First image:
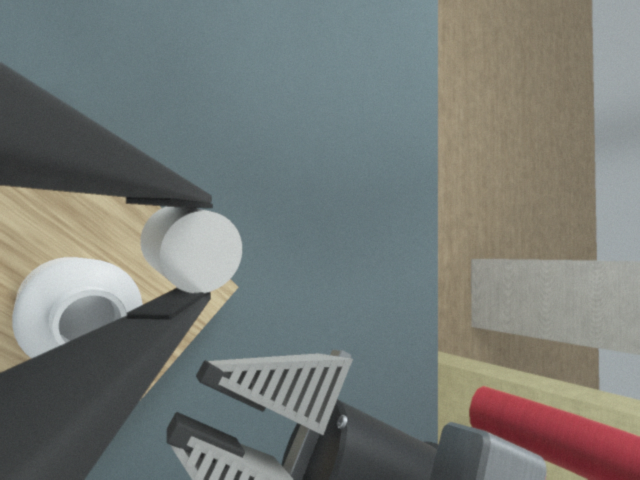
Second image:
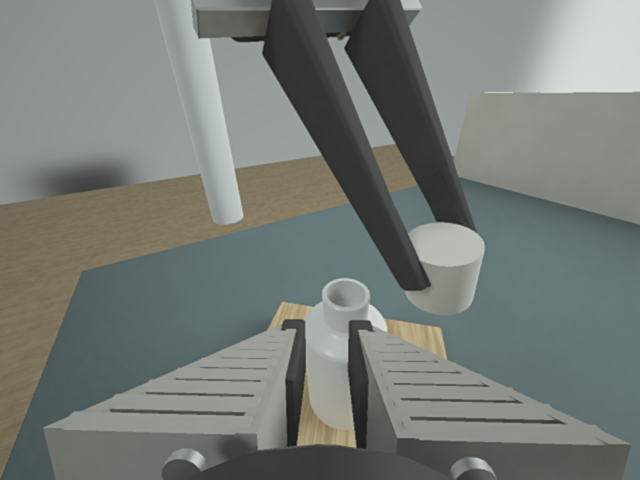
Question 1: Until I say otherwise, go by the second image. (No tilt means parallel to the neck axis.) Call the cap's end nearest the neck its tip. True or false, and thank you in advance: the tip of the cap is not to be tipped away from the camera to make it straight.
True
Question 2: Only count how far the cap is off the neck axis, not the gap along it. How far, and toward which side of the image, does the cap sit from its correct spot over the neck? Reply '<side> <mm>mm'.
right 42.6mm
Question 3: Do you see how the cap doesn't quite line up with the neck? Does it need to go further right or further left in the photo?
It needs to go further left.
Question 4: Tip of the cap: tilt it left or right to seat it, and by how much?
Left by 7°
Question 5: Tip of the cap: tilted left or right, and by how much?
Right by 7°
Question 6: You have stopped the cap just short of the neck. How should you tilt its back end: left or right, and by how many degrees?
Right, 7°
